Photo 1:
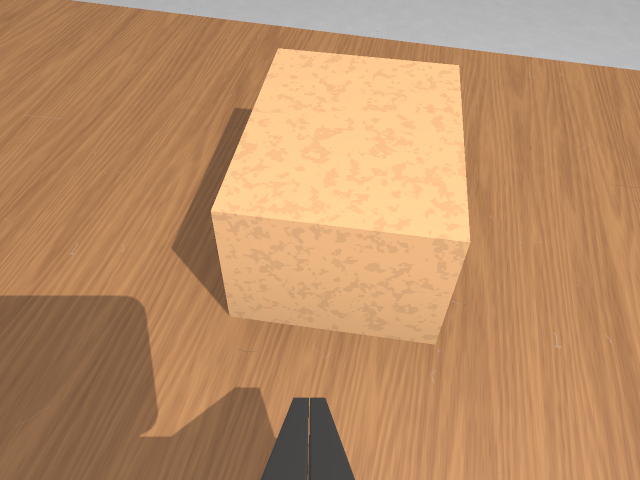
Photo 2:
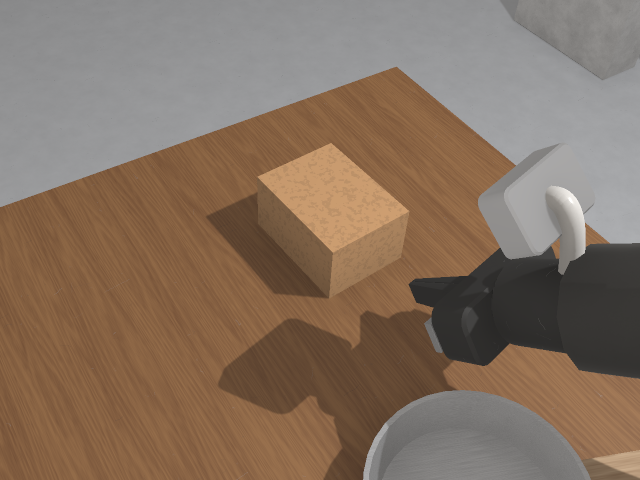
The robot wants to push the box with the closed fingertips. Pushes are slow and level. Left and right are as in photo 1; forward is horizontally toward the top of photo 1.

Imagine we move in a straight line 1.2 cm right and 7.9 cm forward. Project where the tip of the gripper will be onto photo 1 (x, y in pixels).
(345, 207)

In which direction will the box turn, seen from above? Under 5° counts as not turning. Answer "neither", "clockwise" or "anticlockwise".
neither

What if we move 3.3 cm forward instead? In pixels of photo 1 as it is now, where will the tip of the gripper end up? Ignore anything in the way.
(309, 316)

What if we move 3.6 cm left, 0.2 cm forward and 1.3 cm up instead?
(157, 391)
